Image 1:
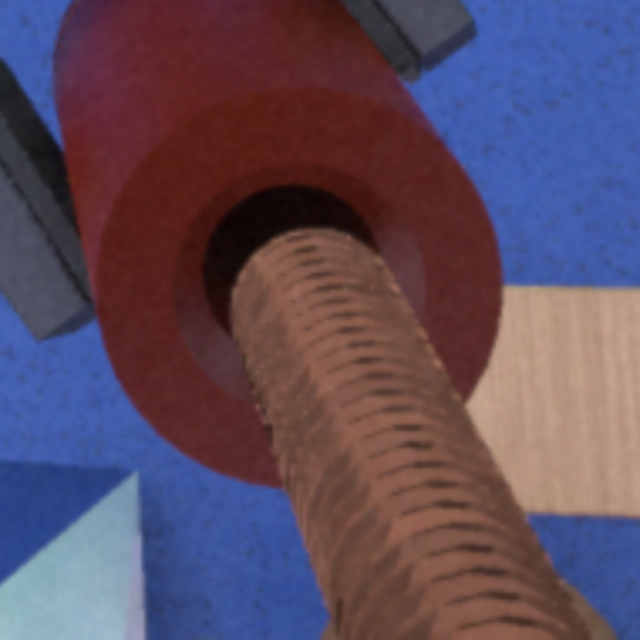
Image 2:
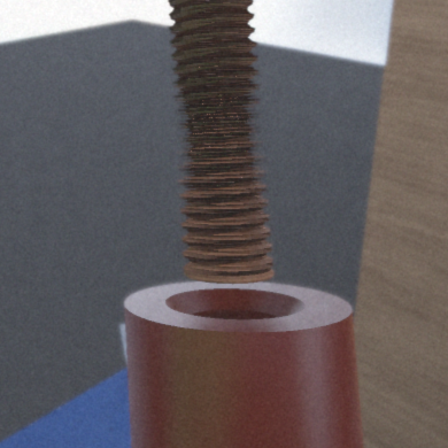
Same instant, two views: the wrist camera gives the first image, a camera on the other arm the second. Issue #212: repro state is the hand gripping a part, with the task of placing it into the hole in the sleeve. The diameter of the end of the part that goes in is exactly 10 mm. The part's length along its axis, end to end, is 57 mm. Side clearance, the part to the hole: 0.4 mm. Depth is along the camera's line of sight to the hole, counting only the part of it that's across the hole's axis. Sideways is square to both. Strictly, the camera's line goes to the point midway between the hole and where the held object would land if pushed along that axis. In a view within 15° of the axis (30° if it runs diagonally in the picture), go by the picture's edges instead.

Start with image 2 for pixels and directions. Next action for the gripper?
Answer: It's lined up and straight, so push it straight in.
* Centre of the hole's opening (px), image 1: (299, 288)
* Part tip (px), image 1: (314, 310)
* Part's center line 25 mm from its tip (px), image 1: (429, 570)
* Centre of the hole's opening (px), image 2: (233, 302)
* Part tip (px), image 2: (228, 275)
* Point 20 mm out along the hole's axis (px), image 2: (221, 120)
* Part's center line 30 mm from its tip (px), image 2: (210, 8)
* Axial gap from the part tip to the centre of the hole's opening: 2.9 mm
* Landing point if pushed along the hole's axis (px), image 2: (230, 302)
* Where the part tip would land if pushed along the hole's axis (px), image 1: (304, 288)
